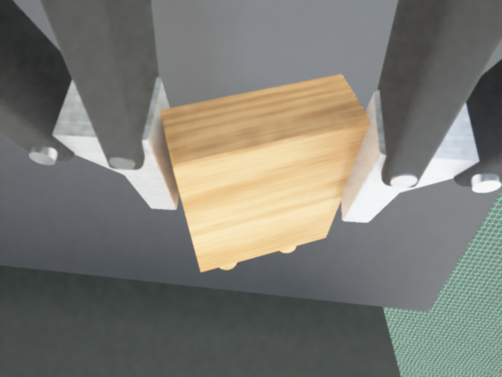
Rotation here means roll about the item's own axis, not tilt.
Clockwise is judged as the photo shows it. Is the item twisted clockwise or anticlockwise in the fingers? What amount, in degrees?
20.6° anticlockwise
